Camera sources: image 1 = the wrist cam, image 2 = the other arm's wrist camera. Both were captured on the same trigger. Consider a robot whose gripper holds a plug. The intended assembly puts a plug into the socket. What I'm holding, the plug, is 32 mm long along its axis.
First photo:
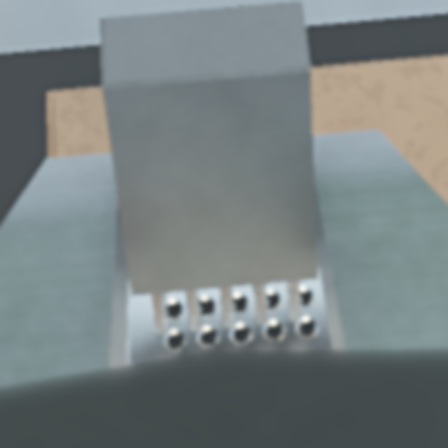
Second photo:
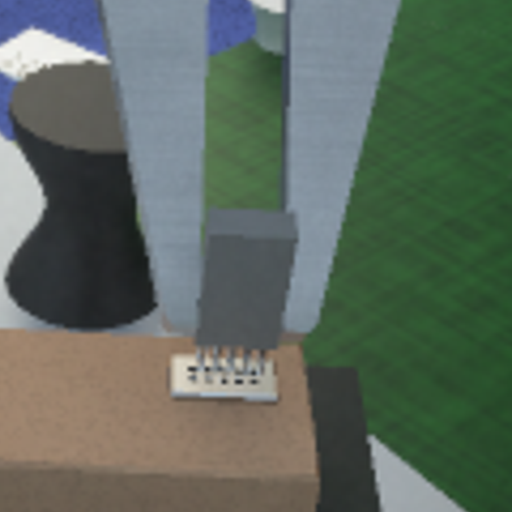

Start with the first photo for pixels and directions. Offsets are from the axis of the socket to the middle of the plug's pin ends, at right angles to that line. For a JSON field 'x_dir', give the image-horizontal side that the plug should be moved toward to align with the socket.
right
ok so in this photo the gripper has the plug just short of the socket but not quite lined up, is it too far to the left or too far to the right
too far to the left
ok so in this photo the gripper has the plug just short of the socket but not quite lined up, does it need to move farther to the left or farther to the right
farther to the right
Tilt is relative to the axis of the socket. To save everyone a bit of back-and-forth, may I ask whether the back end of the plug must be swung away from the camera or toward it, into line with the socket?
Toward
